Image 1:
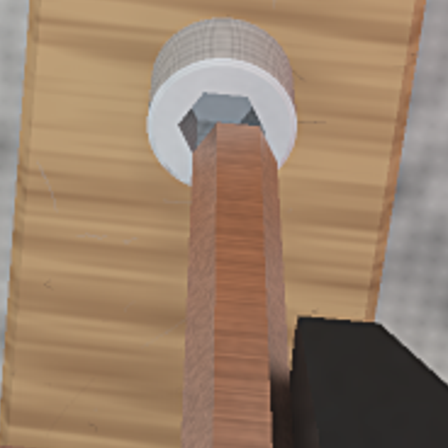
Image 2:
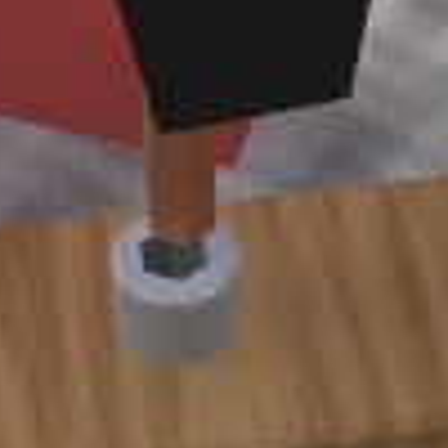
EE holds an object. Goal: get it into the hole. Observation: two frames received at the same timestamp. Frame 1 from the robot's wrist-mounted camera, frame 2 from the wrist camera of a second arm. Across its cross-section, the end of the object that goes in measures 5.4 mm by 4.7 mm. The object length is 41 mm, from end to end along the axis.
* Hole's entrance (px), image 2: (174, 254)
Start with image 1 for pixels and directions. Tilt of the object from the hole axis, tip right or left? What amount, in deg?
0 deg
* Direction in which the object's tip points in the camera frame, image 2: [-0.06, 0.59, 0.81]
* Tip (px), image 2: (180, 223)
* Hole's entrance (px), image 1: (221, 128)
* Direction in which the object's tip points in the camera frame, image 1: [0.09, -0.37, 0.92]
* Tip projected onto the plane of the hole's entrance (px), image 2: (181, 244)
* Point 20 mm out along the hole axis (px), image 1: (220, 281)
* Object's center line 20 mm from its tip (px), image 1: (236, 315)
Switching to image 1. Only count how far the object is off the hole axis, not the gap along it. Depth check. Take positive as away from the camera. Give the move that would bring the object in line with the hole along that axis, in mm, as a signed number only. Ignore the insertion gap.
-0.8
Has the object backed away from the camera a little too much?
Yes
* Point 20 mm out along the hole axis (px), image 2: (169, 52)
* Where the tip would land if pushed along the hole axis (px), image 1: (234, 139)
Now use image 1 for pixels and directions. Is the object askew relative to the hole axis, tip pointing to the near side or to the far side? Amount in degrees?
0 deg
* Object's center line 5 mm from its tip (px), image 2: (179, 176)
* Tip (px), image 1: (234, 155)
